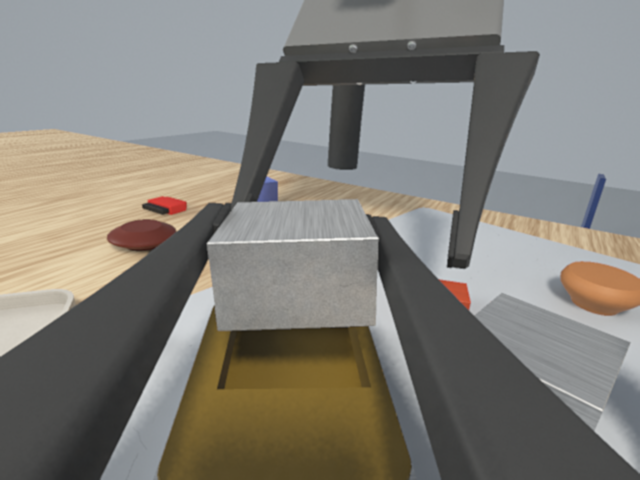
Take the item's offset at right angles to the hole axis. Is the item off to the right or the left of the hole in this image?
The right

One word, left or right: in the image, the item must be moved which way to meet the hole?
left

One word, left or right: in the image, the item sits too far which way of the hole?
right

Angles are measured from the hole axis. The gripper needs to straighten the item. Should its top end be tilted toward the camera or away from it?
toward

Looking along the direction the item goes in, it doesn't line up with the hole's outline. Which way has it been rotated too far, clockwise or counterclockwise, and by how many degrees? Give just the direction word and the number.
clockwise 2.6

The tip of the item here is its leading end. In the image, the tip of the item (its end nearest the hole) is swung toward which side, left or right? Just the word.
right
